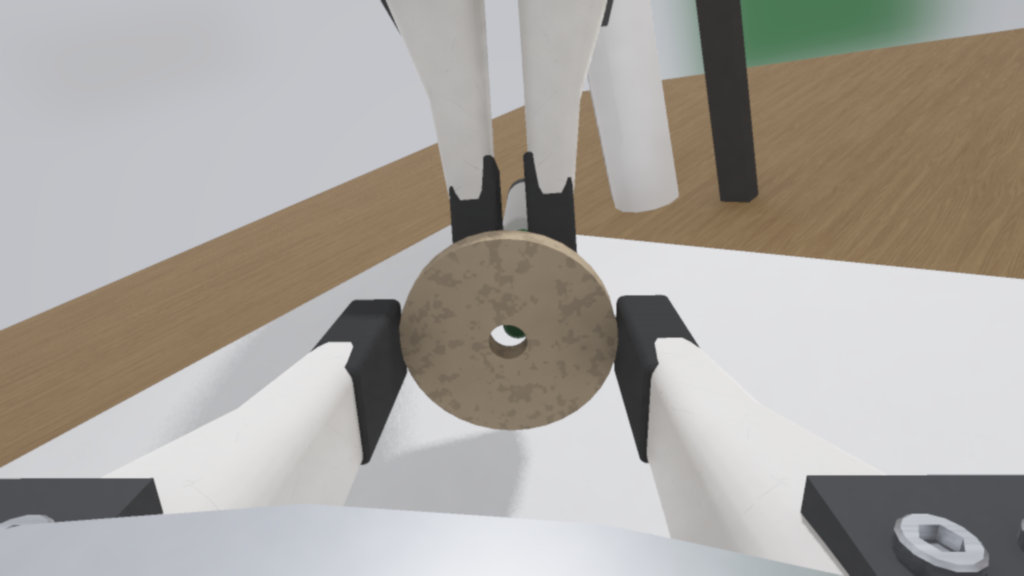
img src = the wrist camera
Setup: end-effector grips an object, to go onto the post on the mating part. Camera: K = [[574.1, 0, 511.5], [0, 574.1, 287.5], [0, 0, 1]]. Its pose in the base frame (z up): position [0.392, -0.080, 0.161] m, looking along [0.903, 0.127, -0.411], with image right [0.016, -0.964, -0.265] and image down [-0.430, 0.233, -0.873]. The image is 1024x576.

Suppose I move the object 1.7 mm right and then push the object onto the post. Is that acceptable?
No. Tilt the object's tail end 3° toward the camera, pivoting on its leading end. Then make that move, and guide it straight on.
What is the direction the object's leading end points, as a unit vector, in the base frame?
[1.00, -0.02, -0.03]
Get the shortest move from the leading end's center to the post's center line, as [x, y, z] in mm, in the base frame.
[0.0, -1.6, -0.4]
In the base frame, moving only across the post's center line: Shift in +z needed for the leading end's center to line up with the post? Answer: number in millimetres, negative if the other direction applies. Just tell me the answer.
-0.4
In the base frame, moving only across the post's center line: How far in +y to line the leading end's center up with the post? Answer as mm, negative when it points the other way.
-1.6
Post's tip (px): [517, 327]
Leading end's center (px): [509, 329]
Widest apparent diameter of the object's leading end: 209 px
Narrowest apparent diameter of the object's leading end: 184 px
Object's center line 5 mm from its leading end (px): [507, 342]
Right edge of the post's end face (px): [528, 327]
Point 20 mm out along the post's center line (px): [514, 379]
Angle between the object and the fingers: 5°
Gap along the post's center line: 1.1 mm
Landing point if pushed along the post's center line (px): [509, 326]
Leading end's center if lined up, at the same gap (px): [517, 329]
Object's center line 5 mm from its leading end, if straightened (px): [508, 340]
